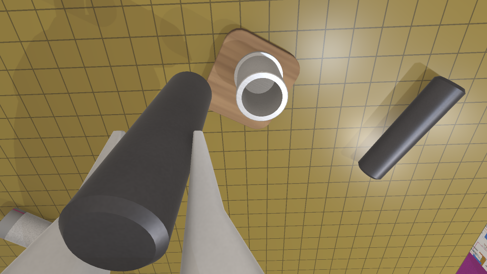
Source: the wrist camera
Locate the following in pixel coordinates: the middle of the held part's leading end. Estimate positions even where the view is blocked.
(190, 92)

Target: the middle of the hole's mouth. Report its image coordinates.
(262, 98)

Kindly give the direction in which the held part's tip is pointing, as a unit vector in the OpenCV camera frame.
[0.00, -0.50, 0.87]

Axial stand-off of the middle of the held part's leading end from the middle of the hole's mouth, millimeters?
10.4 mm

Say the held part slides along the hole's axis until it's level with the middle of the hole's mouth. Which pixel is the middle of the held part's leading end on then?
(193, 85)

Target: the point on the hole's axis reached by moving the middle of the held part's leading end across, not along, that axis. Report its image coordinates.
(263, 105)

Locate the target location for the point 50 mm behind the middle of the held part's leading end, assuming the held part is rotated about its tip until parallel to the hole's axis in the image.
(160, 149)

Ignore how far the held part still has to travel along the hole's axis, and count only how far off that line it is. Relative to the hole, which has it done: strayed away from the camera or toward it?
toward

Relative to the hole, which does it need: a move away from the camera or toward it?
away

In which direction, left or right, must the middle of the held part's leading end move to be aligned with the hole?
Right

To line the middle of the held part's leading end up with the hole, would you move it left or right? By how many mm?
Right, 35.5 mm
